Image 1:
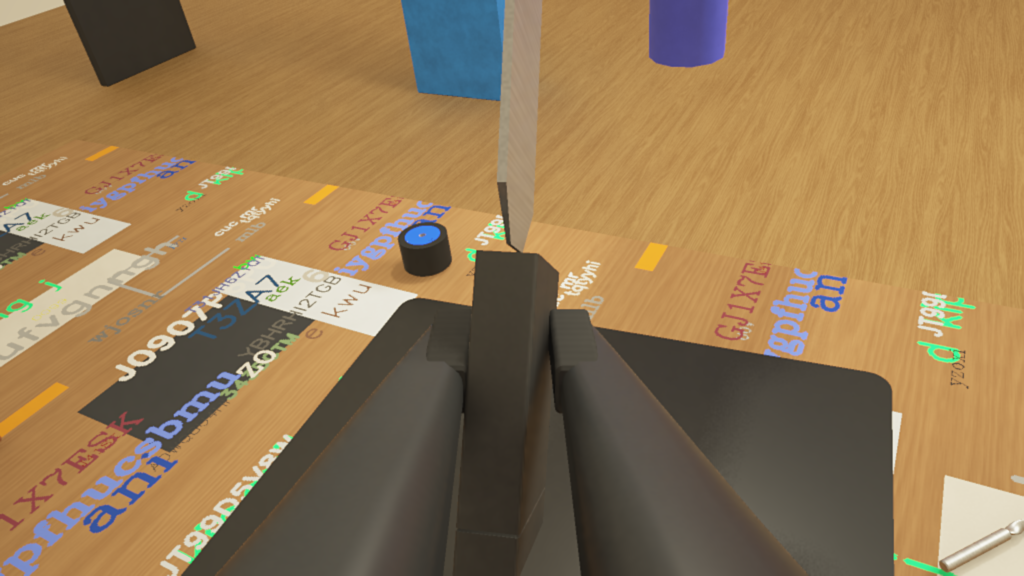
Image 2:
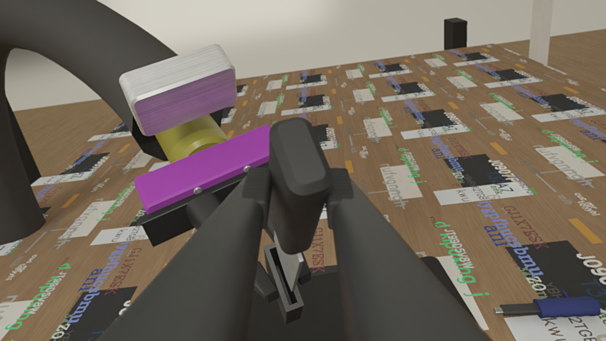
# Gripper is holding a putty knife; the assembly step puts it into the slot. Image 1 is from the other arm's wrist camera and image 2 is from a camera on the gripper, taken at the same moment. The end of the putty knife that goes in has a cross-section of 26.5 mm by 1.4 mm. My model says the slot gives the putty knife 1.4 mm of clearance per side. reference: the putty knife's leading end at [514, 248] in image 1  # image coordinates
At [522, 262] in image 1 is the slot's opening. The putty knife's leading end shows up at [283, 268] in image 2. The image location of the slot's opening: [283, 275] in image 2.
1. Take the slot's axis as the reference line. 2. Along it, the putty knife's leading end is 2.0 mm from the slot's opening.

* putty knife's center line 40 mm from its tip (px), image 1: [525, 9]
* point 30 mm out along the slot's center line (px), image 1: [535, 84]
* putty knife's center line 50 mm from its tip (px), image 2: [287, 238]
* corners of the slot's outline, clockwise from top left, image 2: [269, 249], [277, 246], [297, 302], [289, 305]
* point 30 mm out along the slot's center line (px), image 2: [283, 259]
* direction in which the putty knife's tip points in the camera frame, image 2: [-0.08, 0.44, 0.90]
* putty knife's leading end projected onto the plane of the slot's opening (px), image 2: [283, 269]
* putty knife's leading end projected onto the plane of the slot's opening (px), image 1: [514, 260]
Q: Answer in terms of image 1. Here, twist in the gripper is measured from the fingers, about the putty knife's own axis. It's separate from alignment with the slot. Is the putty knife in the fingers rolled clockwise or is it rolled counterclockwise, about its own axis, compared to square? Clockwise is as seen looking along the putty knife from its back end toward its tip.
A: counterclockwise
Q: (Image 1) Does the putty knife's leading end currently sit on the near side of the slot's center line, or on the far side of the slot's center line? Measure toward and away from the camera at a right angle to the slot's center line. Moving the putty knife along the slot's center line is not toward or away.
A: near side
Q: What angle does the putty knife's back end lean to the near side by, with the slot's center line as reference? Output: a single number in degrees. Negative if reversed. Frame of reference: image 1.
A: -1.2
